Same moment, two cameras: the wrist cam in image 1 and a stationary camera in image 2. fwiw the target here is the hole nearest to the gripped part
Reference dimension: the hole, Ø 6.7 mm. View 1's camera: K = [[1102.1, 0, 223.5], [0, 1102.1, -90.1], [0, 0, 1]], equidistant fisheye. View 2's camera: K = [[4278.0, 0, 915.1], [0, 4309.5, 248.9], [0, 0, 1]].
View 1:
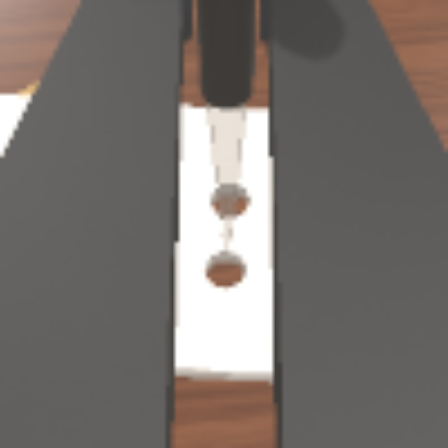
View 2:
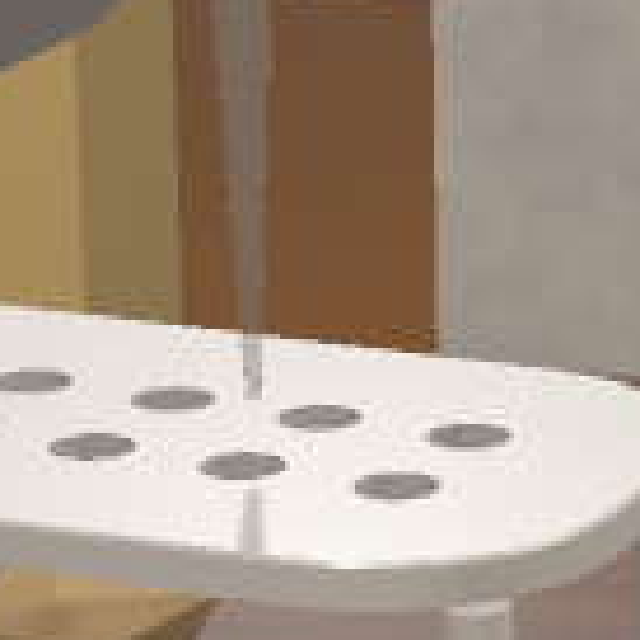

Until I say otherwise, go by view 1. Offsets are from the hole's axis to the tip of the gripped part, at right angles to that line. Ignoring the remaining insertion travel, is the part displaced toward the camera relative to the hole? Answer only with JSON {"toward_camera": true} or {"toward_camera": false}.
{"toward_camera": false}
